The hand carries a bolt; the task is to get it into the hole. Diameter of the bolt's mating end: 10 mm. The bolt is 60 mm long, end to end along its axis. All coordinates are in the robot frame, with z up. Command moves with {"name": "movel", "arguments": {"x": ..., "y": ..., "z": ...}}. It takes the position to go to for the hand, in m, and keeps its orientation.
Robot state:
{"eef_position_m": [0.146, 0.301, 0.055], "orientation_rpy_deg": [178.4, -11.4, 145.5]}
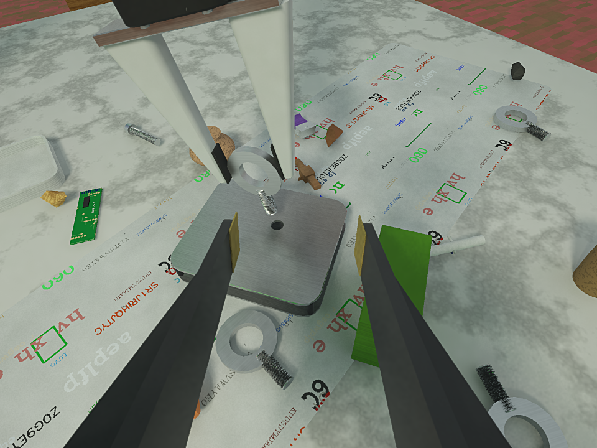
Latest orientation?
[178.4, -11.4, 145.5]
